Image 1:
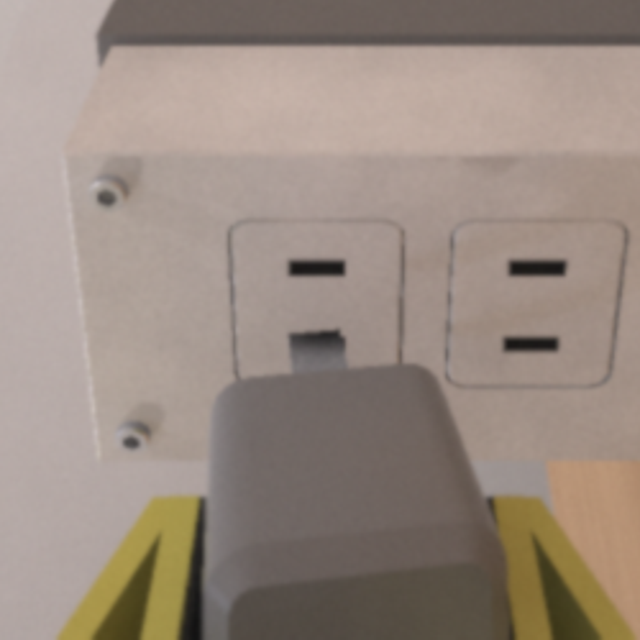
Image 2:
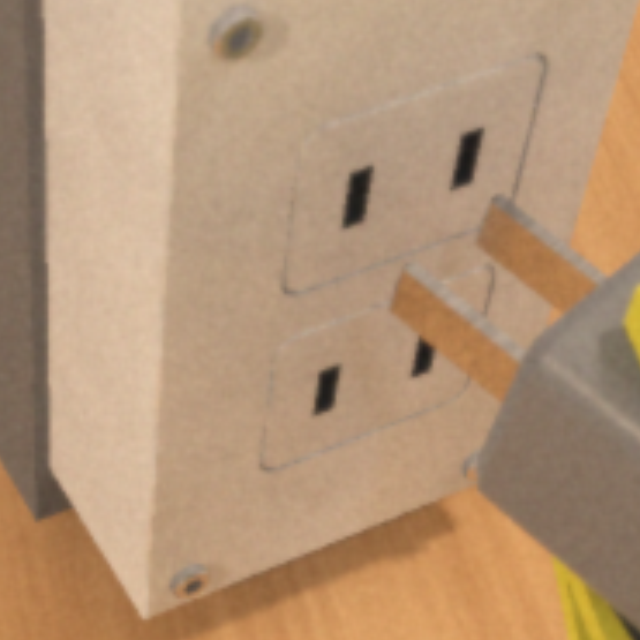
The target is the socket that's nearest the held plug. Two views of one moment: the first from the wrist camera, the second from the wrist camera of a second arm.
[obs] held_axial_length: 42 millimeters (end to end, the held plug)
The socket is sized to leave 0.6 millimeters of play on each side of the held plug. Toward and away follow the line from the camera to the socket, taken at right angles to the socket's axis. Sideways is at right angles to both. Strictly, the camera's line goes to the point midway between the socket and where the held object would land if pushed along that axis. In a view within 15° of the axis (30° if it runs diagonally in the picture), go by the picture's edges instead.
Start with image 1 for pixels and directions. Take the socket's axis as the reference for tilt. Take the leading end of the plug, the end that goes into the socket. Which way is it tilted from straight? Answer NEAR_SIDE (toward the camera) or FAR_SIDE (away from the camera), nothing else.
FAR_SIDE
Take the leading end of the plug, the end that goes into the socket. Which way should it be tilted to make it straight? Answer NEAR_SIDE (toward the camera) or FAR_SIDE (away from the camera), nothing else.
NEAR_SIDE
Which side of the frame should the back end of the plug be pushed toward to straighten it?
Left
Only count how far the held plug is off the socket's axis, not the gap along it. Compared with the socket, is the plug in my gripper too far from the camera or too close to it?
It's too far from the camera.
